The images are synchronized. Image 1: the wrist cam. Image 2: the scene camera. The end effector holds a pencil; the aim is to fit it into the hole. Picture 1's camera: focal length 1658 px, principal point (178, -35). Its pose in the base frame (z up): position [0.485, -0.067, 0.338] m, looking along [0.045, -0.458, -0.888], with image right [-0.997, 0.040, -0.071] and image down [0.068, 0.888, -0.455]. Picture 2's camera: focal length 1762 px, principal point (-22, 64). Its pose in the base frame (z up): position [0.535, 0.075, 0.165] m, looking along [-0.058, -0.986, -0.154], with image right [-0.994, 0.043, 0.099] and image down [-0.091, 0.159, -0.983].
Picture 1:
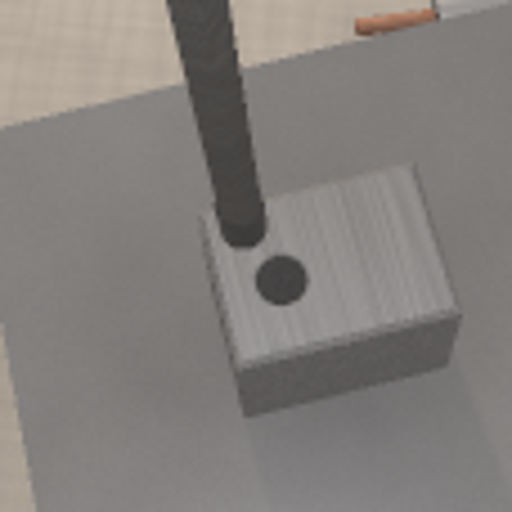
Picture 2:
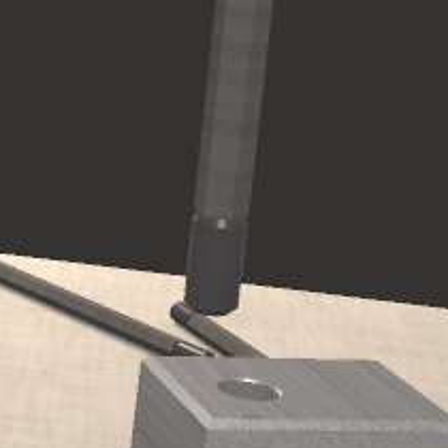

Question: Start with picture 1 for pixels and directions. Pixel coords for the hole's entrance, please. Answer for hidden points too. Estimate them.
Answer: (281, 279)
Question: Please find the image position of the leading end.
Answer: (243, 228)
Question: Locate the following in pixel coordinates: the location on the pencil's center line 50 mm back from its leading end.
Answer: (220, 116)
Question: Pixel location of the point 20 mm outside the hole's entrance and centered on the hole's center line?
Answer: (279, 239)
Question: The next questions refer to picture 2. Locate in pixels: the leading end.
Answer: (210, 309)
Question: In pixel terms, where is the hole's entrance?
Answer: (249, 389)
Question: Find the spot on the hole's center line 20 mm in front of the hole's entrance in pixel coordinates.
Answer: (268, 237)
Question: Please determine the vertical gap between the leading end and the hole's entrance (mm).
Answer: 8.4 mm
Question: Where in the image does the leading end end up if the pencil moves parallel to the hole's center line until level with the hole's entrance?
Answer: (202, 371)
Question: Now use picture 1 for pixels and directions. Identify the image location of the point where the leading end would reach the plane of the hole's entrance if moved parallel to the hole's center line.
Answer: (245, 245)
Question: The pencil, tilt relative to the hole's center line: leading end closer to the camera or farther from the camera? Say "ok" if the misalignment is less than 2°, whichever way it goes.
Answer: Farther
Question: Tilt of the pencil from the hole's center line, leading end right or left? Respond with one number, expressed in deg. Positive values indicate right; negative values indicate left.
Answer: 1
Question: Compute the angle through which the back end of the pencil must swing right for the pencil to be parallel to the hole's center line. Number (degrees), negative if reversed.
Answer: 1
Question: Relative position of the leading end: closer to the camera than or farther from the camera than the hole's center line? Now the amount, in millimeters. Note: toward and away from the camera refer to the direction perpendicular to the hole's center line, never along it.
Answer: Farther, 5.8 mm
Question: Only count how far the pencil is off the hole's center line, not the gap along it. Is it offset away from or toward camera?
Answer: Away
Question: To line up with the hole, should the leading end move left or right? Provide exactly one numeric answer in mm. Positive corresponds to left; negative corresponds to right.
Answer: -4.9
